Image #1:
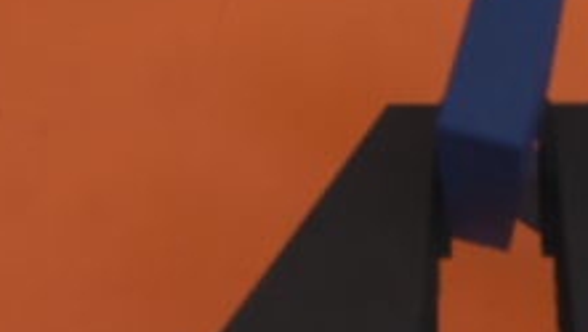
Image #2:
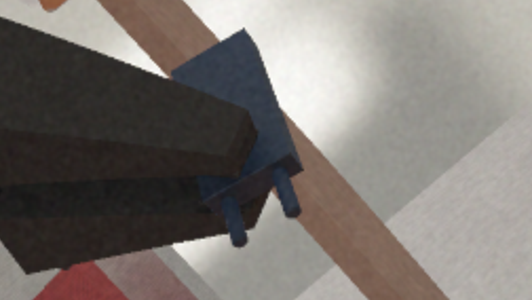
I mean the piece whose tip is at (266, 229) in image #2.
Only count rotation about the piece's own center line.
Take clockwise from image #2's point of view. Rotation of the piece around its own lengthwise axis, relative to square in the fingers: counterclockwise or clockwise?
Counterclockwise
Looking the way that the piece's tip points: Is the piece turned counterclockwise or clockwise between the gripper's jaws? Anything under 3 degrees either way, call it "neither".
Clockwise
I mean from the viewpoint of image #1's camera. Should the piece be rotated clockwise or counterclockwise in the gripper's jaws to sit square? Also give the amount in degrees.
Counterclockwise, 15 degrees
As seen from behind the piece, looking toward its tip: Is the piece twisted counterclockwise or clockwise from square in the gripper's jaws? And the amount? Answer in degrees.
Clockwise, 15 degrees
